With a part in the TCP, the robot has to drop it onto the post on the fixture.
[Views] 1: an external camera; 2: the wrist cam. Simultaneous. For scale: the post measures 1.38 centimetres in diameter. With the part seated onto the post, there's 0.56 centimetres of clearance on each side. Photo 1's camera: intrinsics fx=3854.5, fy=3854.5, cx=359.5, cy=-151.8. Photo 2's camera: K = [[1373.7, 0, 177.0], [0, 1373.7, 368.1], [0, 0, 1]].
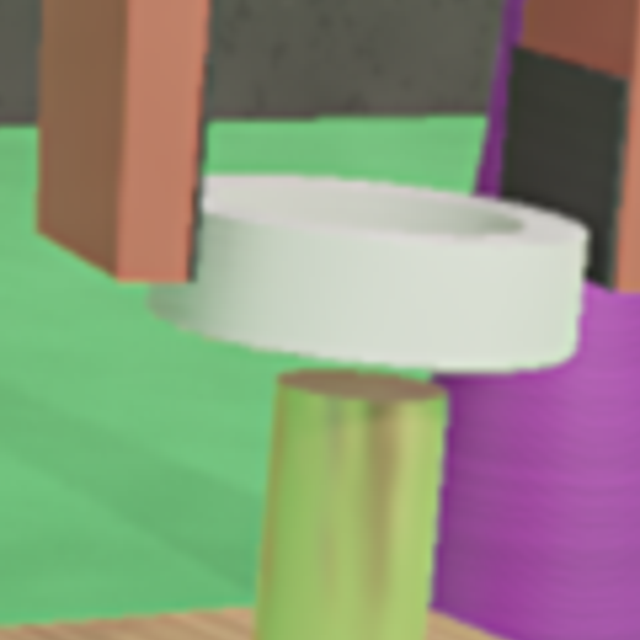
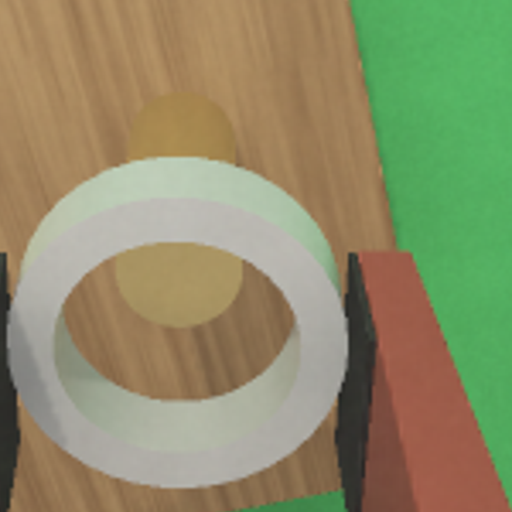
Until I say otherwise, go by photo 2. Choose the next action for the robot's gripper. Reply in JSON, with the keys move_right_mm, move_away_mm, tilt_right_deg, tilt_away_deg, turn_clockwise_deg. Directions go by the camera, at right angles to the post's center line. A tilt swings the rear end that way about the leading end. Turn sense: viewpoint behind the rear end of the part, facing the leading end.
{"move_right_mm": -0.1, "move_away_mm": -1.5, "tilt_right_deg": 1, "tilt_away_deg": 0, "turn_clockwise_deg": 0}
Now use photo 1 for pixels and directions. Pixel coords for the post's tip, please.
(360, 384)
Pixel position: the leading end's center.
(358, 328)
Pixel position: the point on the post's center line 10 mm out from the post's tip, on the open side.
(372, 260)
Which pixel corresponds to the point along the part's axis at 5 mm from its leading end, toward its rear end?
(365, 266)
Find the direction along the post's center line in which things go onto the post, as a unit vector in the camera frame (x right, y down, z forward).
[-0.09, 1.00, 0.04]
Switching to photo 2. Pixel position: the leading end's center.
(179, 304)
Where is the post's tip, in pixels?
(179, 272)
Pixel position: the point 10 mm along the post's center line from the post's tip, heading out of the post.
(178, 319)
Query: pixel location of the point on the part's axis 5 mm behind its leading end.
(177, 328)
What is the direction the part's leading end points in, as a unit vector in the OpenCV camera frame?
[0.03, -0.54, 0.84]
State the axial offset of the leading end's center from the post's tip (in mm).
4 mm
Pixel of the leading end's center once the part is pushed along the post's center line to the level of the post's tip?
(179, 285)
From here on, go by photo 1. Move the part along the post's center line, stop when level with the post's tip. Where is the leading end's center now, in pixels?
(353, 381)
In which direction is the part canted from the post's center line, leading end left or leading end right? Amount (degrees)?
Left, 1°
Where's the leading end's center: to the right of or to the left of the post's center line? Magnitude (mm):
Left, 1 mm
